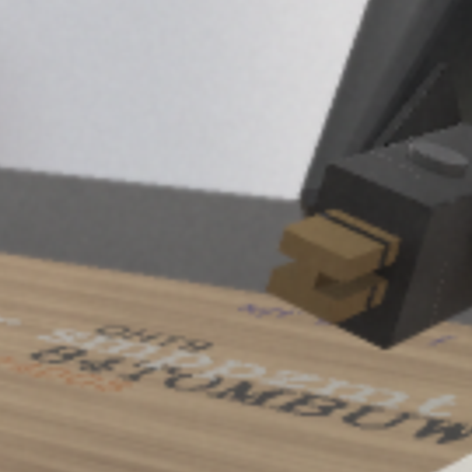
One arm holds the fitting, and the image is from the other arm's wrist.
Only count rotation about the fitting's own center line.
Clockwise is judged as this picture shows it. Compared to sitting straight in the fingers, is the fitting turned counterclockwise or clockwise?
Clockwise
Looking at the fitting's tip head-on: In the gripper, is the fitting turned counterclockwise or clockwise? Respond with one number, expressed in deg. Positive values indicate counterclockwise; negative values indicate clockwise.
-20
